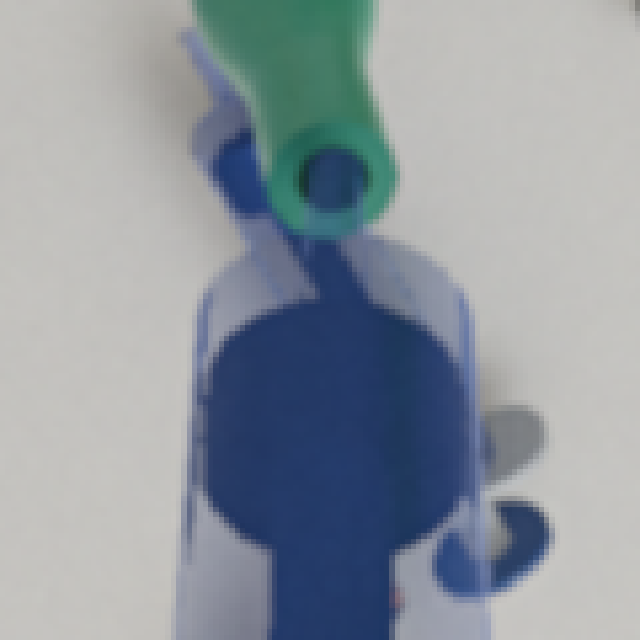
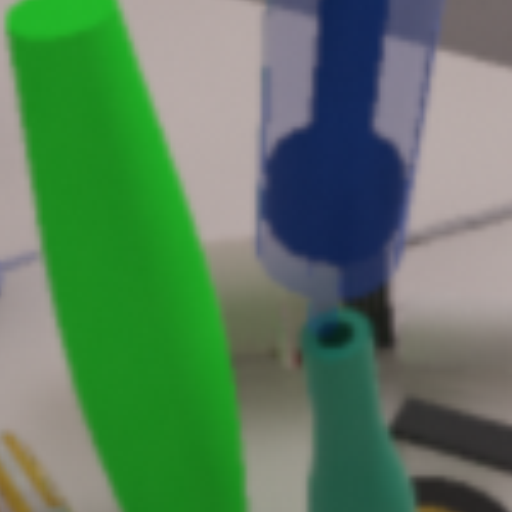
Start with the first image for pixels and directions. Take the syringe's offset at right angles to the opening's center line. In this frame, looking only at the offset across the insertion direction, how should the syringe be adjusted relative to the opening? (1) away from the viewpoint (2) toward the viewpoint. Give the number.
1

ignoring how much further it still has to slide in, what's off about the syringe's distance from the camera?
it's too close

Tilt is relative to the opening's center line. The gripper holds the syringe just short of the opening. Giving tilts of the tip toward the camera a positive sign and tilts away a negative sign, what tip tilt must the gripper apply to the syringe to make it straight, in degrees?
-11°

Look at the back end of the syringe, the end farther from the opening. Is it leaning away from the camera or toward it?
Away

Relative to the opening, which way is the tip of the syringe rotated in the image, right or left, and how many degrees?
Right, 10 degrees
